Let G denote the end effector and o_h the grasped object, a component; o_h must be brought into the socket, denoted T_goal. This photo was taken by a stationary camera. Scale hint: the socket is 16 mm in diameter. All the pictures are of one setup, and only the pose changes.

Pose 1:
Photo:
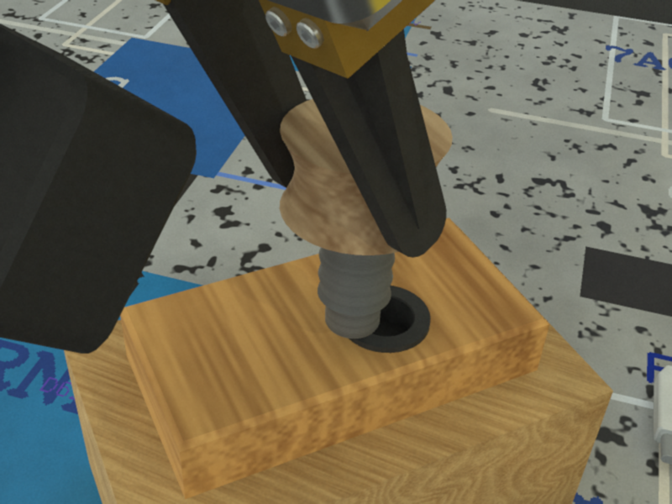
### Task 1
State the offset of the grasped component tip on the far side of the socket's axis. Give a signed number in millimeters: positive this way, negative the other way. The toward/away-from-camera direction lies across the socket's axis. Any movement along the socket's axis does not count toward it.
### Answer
-8
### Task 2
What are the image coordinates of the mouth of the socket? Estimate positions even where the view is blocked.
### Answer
[384, 314]
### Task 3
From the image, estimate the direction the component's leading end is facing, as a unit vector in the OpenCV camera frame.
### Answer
[-0.05, 0.81, 0.59]

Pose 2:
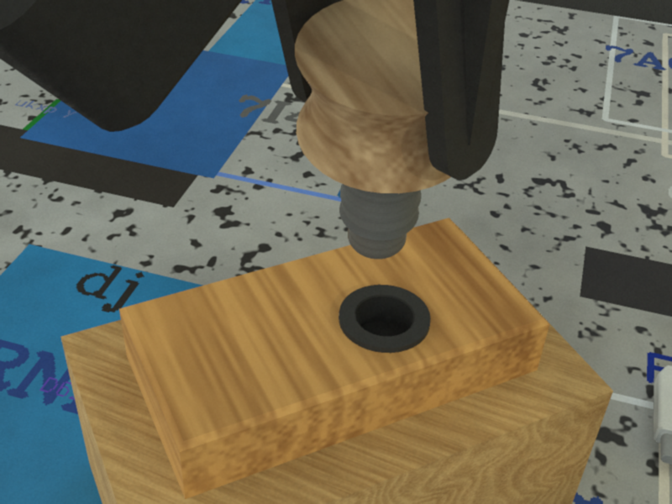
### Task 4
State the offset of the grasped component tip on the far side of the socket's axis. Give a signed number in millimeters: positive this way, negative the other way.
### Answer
-5
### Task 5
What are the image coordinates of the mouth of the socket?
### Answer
[384, 314]
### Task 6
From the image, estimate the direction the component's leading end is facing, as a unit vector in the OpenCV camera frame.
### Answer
[-0.02, 0.64, 0.77]

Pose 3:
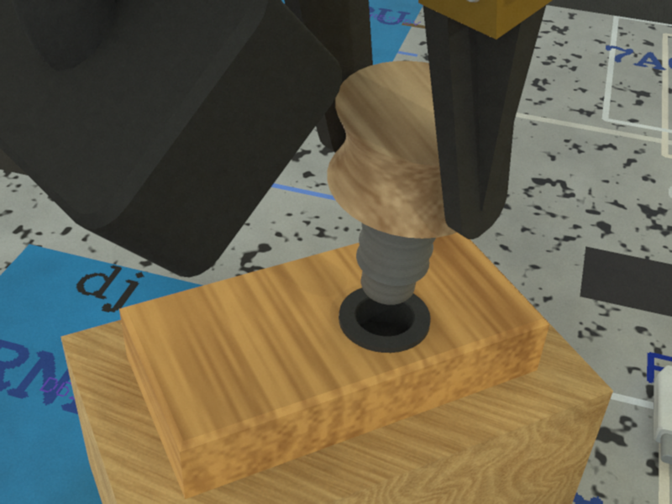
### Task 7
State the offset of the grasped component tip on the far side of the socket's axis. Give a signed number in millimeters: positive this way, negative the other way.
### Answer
-1
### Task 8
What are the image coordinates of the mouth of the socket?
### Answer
[384, 314]
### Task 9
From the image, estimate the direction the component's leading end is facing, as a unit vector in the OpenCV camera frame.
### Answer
[-0.10, 0.71, 0.70]

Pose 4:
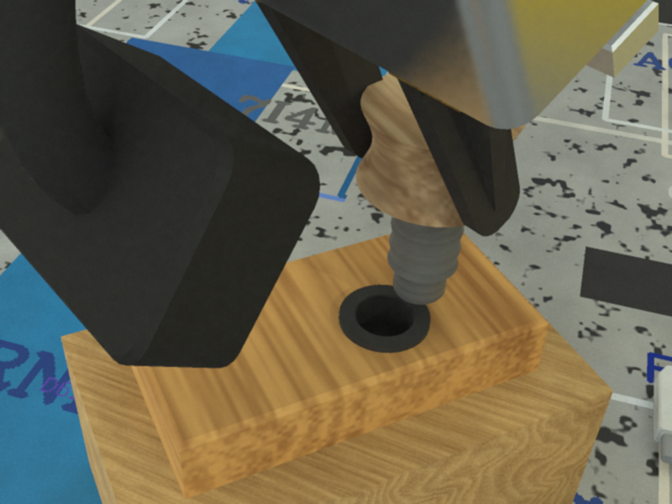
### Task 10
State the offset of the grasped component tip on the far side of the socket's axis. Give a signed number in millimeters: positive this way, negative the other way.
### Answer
7
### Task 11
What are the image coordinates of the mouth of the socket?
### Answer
[384, 314]
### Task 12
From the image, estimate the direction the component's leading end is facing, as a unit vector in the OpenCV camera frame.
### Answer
[-0.04, 0.77, 0.63]

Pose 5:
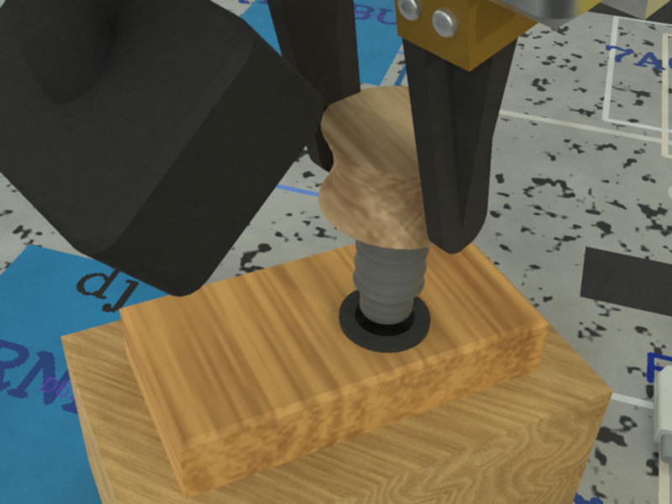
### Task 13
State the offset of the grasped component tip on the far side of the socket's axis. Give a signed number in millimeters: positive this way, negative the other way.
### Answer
0
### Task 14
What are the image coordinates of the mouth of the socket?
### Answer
[384, 314]
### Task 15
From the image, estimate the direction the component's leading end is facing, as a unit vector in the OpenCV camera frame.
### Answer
[-0.04, 0.77, 0.63]

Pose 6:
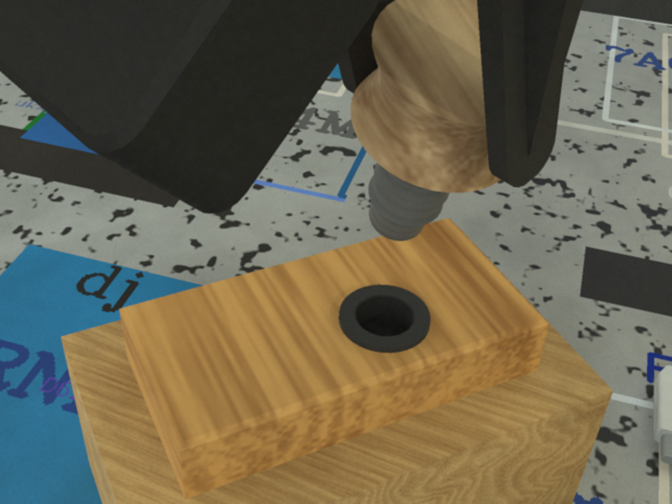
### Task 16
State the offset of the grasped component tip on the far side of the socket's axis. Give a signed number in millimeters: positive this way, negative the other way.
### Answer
4
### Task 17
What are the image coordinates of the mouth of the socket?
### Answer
[384, 314]
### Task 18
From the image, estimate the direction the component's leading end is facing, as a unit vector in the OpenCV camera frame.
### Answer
[-0.19, 0.56, 0.81]

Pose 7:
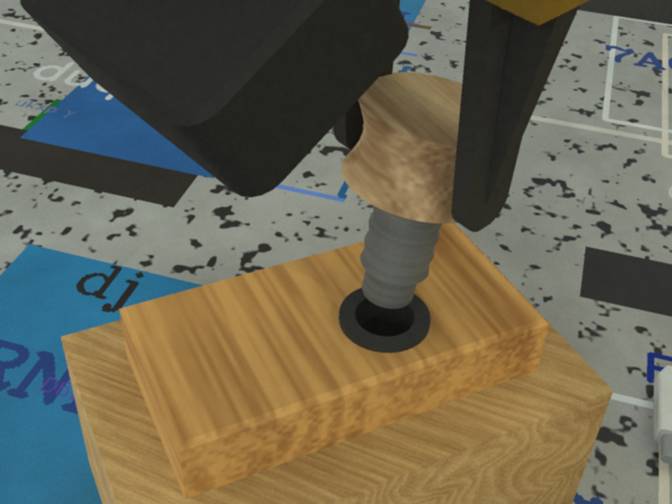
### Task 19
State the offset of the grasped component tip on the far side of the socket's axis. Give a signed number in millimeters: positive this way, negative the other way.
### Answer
5
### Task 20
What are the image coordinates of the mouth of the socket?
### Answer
[384, 314]
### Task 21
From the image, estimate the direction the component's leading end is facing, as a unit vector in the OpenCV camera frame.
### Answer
[-0.18, 0.81, 0.56]

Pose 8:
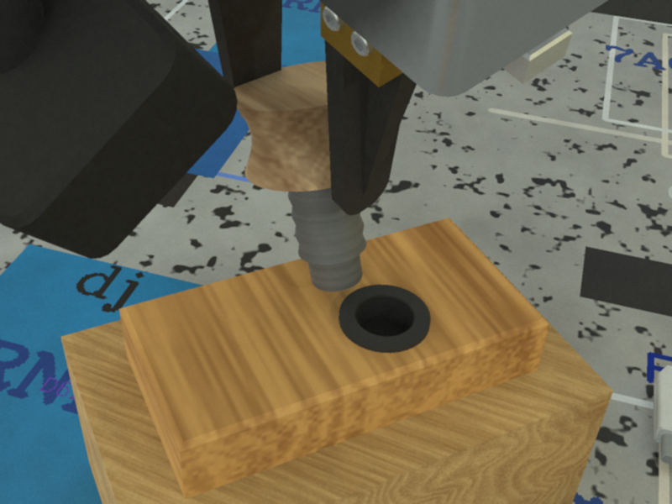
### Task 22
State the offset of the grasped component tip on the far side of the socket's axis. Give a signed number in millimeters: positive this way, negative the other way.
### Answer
9
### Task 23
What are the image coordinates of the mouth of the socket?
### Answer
[384, 314]
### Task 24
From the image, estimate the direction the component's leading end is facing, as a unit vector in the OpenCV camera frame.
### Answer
[0.14, 0.88, 0.46]
